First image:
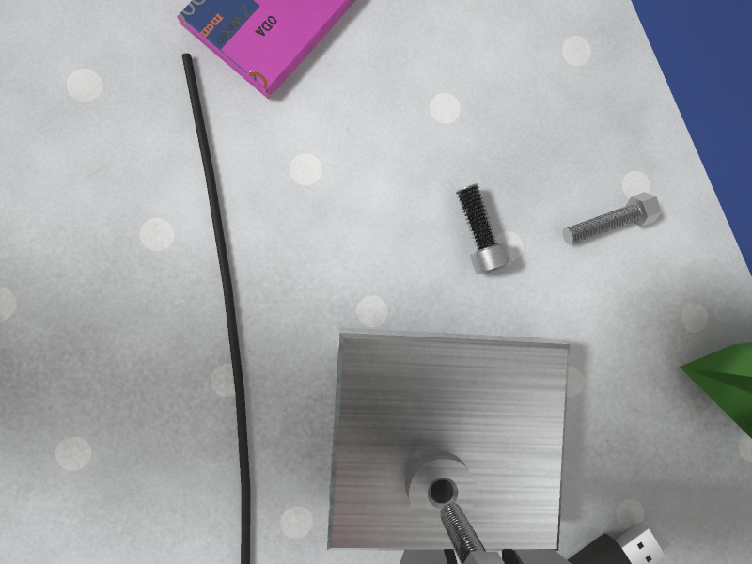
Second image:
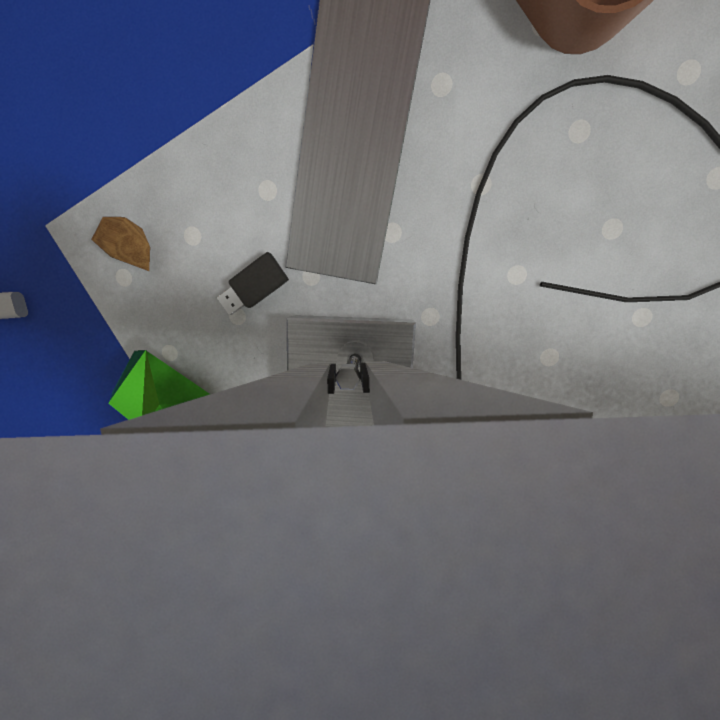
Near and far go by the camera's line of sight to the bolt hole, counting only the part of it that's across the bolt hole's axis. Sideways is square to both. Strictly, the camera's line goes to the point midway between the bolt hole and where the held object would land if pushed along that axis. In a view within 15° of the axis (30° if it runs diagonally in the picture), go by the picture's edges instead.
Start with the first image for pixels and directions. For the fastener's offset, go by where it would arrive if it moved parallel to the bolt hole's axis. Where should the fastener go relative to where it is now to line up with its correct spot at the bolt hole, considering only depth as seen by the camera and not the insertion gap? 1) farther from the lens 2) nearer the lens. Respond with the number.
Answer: 2
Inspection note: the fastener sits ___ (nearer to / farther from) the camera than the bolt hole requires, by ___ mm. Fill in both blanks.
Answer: Farther from, 1 mm
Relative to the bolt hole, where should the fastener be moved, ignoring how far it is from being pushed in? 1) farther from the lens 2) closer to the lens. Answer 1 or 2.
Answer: 2
